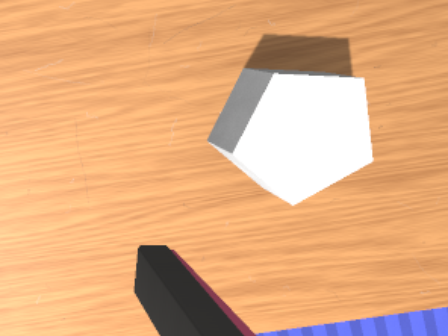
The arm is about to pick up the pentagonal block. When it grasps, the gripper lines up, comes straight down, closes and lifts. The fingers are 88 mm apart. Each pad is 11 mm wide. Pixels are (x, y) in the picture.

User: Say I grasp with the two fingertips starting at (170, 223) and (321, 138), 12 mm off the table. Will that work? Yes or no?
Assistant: No
